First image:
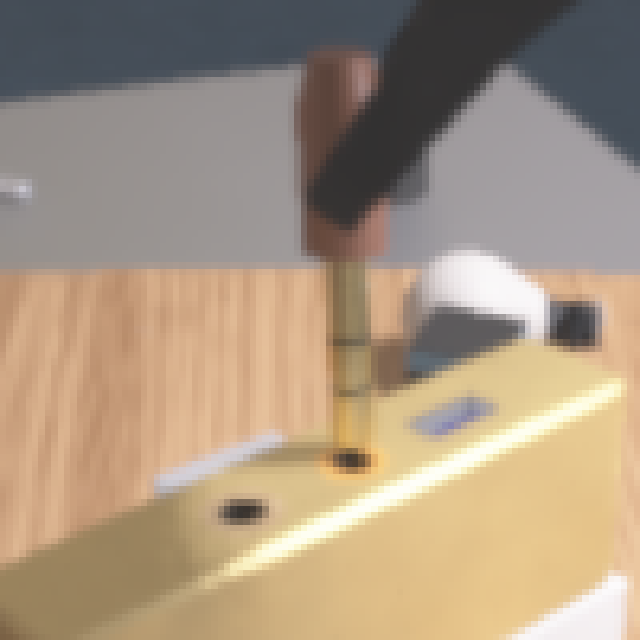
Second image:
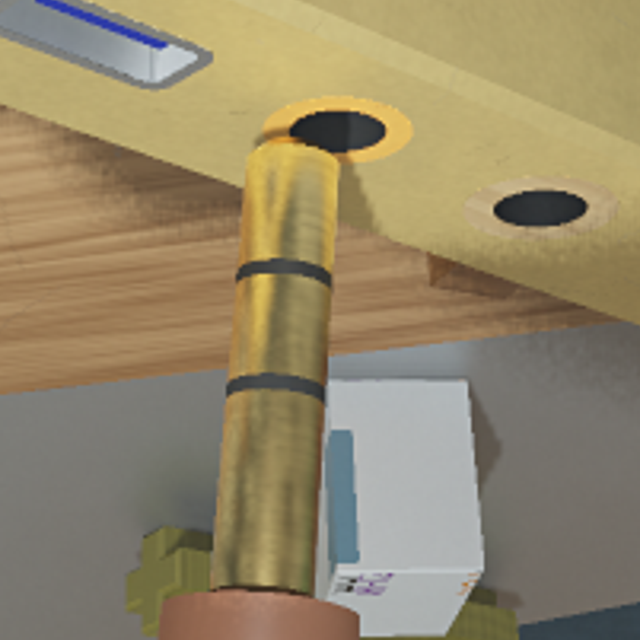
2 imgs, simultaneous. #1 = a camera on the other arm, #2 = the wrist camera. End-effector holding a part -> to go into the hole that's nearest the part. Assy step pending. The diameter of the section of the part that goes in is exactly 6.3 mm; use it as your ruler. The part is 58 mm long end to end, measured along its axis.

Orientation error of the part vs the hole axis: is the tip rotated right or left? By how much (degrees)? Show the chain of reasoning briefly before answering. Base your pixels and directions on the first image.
Tip at (353, 443)
50 mm back along its center line: (339, 108)
If it were straight, that would be at (343, 113)
The difference has a component of 3.9 px left
At about 7.56 px/mm, that's 3.9 / 7.56 = 0.5 mm
Its tail end leans asin(0.5 / 50) = 1° that way, so its tip points right
Answer: 1 deg right
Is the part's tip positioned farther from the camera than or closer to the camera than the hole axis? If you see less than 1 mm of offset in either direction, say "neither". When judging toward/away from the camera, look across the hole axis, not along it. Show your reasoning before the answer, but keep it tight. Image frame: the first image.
The first image: tip at (353, 443), hole at (352, 461)
The second image: tip at (293, 150), hole at (337, 131)
Let g be the gap along the axis, d the offset away from the first image's camera, and s the offset to the right in the first image
s ≈ 0.2 mm
In the first image it looks 2.6 mm out along the axis: 0.87 g + 0.49 d = 2.6
In the second image it looks -3.0 mm across the axis (right is positive): -0.99 d - 0.15 s = -3.0
Solving: g = 1.3 mm, d = 3.0 mm
Answer: Farther
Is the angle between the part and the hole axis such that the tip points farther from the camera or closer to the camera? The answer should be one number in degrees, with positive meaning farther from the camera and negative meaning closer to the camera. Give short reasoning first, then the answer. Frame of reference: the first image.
If it were straight, the part would be seen about 61° from end-on
It's seen about 64° from end-on
Its tail end leans 64 - 61 = 3° farther from the camera, so its tip points closer to the camera
Answer: -3
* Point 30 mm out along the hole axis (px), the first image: (346, 269)
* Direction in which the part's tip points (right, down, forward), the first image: [0.04, 0.84, 0.53]
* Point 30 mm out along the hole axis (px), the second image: (336, 587)
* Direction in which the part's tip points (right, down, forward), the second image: [0.05, -0.84, 0.54]
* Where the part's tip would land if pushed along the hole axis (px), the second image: (293, 133)
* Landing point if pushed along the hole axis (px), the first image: (353, 451)
